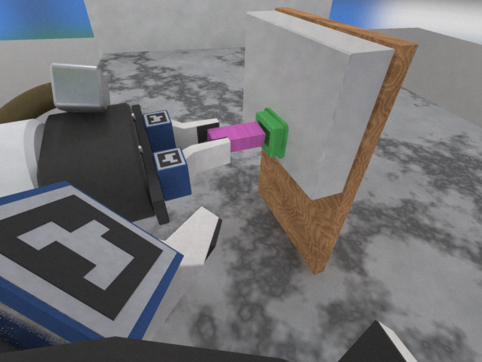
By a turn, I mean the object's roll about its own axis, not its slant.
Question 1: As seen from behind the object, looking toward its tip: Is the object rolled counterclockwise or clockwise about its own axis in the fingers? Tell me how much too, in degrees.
0°
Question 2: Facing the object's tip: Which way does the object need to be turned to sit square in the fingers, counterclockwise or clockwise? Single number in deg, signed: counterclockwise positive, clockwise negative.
0
